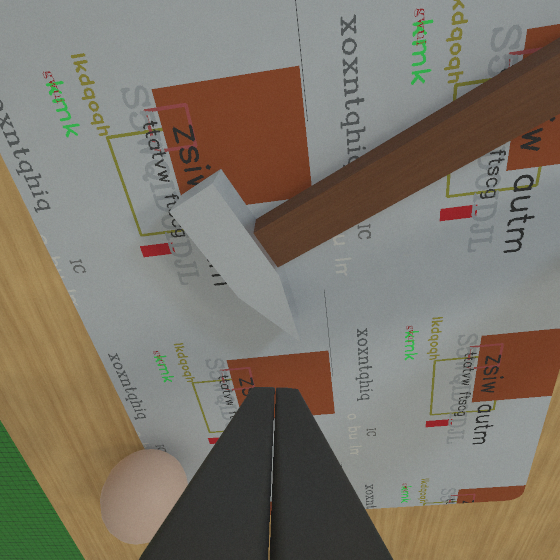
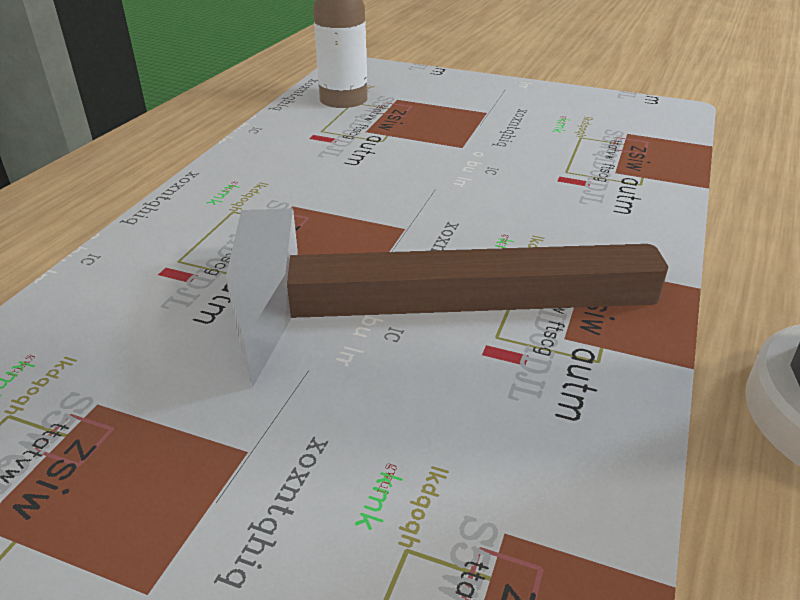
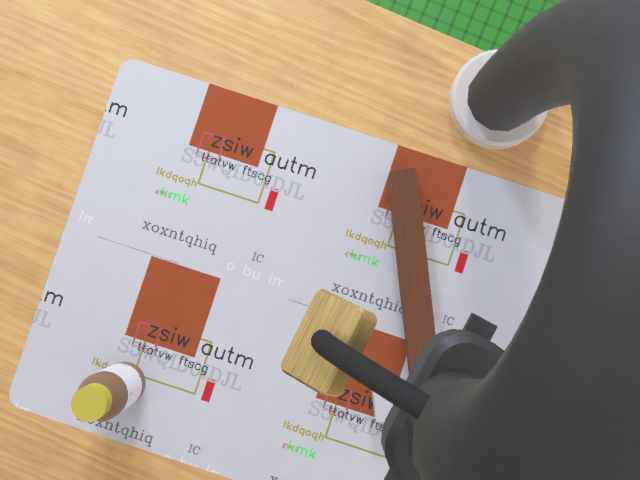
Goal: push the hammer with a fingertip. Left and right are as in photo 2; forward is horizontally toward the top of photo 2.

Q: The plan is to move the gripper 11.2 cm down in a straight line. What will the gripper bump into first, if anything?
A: Nothing
